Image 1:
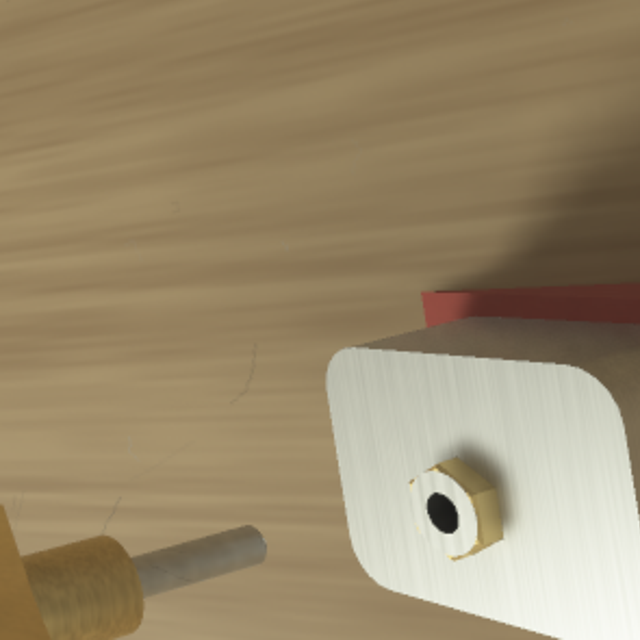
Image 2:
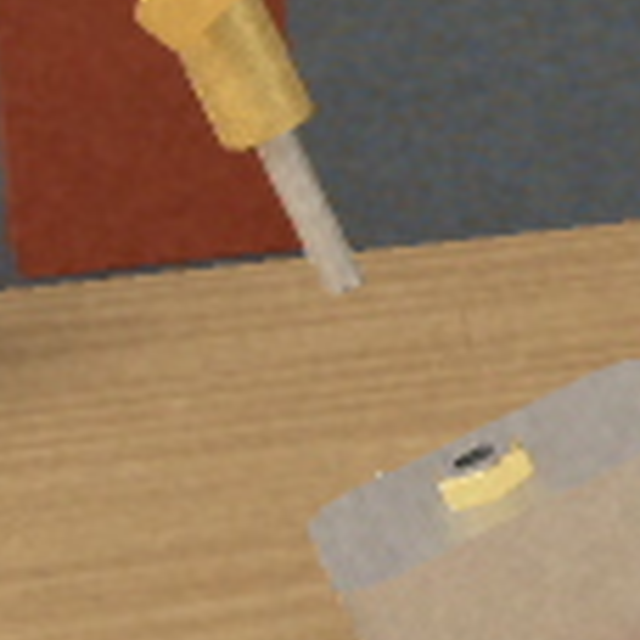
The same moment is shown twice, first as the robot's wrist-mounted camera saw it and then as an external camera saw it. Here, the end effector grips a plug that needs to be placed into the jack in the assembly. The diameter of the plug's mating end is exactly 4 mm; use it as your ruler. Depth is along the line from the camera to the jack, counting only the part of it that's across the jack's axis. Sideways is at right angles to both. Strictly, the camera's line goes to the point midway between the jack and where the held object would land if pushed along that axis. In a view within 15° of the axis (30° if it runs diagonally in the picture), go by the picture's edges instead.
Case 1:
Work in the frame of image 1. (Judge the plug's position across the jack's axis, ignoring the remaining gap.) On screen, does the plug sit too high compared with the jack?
Yes
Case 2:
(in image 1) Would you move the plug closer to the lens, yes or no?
Yes
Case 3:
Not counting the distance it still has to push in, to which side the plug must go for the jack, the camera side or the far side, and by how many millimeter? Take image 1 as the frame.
To the camera side, 3.1 mm.
